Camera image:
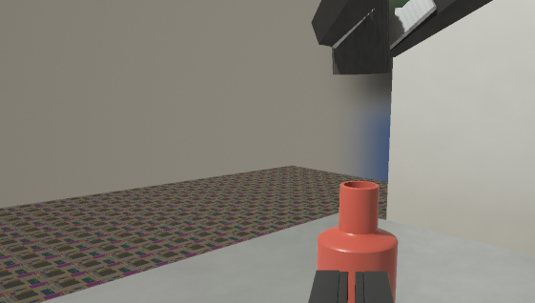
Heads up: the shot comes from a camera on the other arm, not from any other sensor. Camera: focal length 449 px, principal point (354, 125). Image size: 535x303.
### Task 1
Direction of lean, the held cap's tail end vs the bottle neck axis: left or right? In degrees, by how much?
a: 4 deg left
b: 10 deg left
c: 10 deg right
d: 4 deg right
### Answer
a

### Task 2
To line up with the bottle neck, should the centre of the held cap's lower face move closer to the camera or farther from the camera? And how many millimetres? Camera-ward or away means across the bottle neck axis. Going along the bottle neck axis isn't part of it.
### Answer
Farther, 1.4 mm

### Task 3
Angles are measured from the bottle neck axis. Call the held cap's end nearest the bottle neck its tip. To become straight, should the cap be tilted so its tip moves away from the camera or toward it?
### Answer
It should be tilted so its tip moves toward the camera.

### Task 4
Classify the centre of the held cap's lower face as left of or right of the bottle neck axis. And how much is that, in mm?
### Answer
Left, 0.7 mm

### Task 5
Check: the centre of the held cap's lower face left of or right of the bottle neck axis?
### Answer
Left
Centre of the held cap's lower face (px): (361, 73)
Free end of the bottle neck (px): (359, 184)
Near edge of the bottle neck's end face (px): (359, 188)
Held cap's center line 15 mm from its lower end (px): (360, 29)
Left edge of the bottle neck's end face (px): (340, 184)
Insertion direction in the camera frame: [-0.04, 1.00, 0.07]
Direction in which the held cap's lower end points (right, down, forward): [0.04, 0.99, 0.14]
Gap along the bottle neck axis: 39.7 mm
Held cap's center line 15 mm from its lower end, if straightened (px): (363, 30)
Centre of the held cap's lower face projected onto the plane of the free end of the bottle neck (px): (357, 185)
